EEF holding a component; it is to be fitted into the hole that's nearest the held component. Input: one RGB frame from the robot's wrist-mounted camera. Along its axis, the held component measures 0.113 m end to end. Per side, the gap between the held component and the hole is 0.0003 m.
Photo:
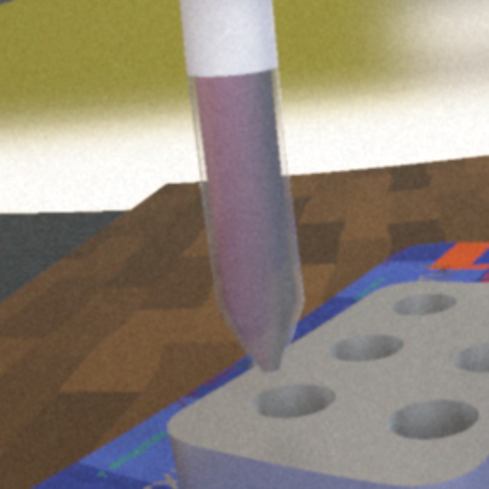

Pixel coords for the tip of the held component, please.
(270, 372)
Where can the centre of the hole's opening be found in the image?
(293, 400)
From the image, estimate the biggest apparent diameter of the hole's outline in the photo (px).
84
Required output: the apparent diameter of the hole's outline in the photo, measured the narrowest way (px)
33
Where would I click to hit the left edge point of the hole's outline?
(251, 405)
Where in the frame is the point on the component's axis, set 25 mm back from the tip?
(253, 245)
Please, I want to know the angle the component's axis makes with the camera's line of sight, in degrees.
64.2
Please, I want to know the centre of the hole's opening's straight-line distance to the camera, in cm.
17.6 cm
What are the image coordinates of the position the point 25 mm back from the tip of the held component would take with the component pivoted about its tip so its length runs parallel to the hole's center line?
(252, 242)
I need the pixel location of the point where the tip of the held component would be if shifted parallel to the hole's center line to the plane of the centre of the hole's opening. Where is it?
(277, 412)
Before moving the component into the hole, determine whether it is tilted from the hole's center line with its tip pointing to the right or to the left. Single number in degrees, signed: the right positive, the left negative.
-0.2
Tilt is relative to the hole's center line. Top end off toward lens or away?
toward
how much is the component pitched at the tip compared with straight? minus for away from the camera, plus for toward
-3.7°
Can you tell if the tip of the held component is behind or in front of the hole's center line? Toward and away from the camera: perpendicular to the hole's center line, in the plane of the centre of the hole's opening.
In front
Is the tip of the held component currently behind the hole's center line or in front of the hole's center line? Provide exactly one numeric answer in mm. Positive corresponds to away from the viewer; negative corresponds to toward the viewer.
-4.6
